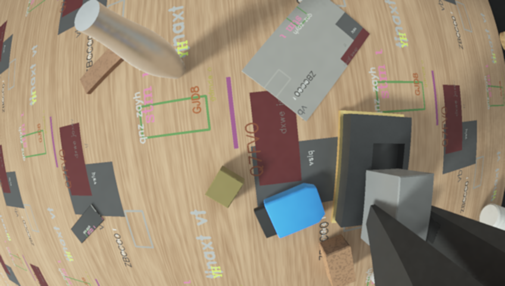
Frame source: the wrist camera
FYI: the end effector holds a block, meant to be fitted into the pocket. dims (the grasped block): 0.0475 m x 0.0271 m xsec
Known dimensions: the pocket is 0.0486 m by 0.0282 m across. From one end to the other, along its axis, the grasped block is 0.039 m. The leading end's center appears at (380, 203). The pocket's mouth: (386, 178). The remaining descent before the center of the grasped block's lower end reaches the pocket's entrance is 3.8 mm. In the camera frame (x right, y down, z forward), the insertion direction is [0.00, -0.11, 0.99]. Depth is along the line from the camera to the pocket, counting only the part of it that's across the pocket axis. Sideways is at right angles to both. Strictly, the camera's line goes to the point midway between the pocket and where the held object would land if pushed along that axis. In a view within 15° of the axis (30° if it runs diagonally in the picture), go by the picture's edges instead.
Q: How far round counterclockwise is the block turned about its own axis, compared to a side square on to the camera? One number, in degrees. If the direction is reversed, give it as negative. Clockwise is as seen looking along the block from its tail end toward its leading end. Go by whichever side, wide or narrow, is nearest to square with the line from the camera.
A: 24.1

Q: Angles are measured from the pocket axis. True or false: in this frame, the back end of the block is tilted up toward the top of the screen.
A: True

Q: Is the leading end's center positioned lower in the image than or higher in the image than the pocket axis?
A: Lower

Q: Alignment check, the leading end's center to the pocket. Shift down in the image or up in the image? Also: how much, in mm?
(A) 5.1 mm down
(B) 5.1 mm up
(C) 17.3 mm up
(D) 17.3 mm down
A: C

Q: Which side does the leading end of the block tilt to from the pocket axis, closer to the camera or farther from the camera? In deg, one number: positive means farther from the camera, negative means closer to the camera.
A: 5.2

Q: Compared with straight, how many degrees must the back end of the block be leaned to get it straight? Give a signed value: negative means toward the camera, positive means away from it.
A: +5.2°
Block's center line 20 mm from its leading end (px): (396, 210)
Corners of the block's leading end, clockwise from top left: (366, 171), (396, 169), (391, 231), (361, 236)
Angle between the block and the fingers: 15.3°
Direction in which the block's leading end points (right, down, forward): [0.03, 0.03, 1.00]
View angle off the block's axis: 34.7°
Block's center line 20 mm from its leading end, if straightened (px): (396, 214)
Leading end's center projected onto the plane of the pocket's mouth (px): (377, 201)
